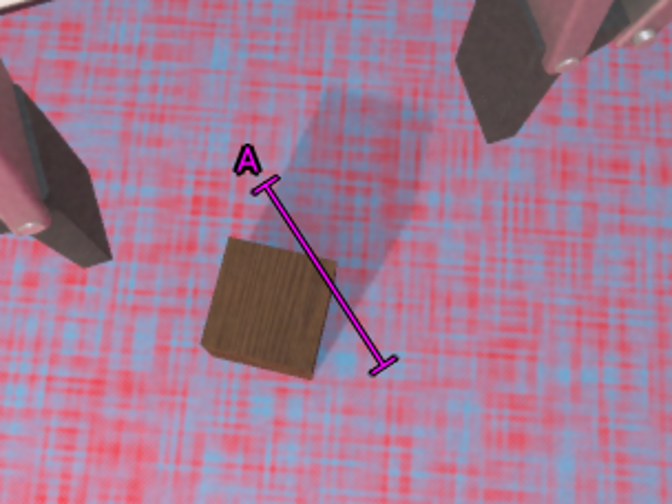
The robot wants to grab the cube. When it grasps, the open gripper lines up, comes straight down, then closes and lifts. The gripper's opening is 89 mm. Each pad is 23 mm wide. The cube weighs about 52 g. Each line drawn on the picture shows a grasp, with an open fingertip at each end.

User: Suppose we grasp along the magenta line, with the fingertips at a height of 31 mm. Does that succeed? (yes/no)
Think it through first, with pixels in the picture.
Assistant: Open fingertips: (265, 185) and (383, 365)
Way in: clear.
The fingers overlap it by 14 mm from their tips.
They meet a corner or a slope.
That's too steep for friction to hold.
Answer: no
